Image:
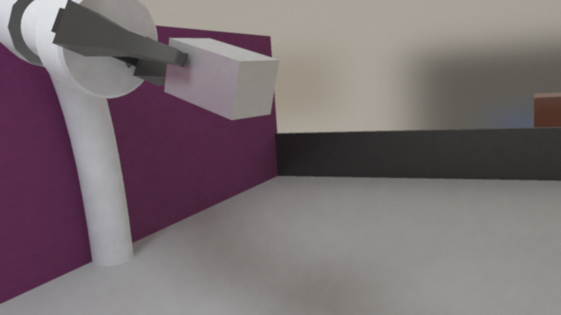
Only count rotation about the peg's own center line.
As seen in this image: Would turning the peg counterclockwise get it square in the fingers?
no
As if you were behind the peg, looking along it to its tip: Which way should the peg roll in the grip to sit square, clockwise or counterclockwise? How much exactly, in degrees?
21° counterclockwise
